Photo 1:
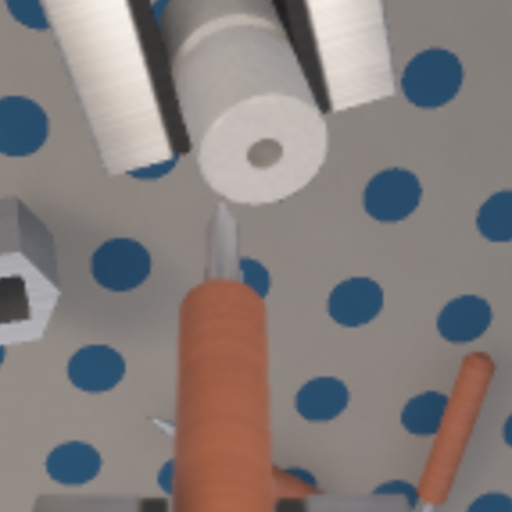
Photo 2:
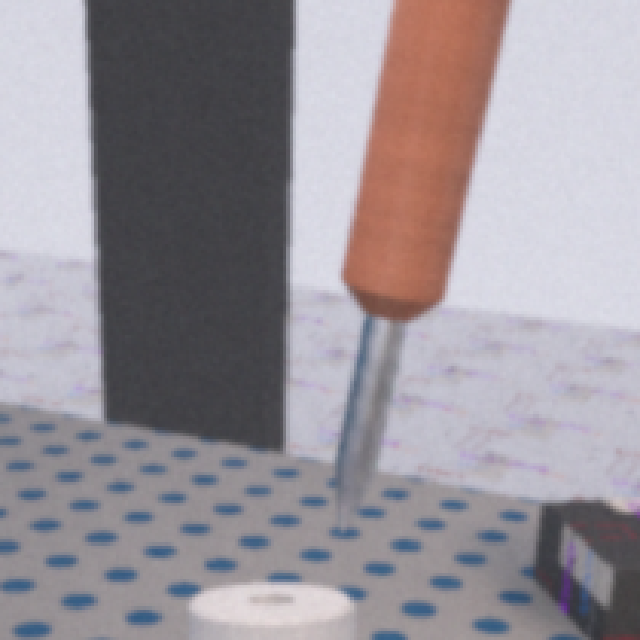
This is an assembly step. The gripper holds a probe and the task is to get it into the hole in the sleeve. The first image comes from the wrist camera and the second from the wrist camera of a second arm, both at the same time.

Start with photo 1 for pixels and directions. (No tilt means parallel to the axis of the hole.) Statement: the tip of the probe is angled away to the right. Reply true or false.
true
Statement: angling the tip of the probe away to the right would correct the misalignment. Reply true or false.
false
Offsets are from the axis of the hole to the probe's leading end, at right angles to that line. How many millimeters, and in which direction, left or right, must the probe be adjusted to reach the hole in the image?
5.5 mm, right
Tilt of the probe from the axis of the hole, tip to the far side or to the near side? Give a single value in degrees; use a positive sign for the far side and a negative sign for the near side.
11
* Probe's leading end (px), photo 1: [222, 204]
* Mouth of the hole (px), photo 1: [265, 153]
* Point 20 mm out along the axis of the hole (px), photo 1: [316, 287]
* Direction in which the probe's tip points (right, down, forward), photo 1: [-0.04, -0.67, 0.74]
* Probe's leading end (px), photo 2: [342, 530]
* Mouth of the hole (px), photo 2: [271, 599]
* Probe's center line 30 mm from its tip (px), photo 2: [429, 112]
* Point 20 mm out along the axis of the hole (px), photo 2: [268, 334]
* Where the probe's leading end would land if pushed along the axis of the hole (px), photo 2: [342, 598]
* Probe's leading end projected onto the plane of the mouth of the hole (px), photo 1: [211, 170]
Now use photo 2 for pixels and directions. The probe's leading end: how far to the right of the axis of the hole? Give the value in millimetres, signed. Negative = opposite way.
5.5
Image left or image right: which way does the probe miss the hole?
Image right
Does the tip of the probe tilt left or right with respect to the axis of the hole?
Left
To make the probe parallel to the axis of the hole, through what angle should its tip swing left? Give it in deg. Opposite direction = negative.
-11
